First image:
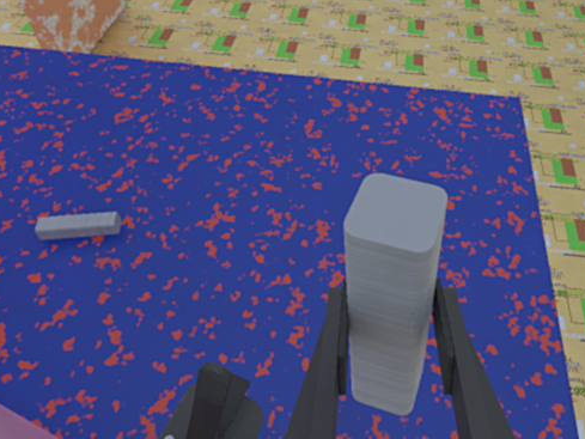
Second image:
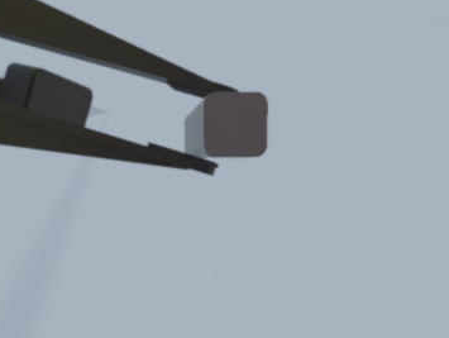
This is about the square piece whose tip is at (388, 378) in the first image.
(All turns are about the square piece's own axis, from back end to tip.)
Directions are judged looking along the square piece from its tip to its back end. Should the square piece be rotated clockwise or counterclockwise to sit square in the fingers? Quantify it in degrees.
Clockwise, 18°

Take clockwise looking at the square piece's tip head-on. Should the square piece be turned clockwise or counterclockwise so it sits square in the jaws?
Clockwise

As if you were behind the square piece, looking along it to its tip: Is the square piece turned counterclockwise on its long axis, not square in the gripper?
No

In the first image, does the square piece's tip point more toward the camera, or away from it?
Away
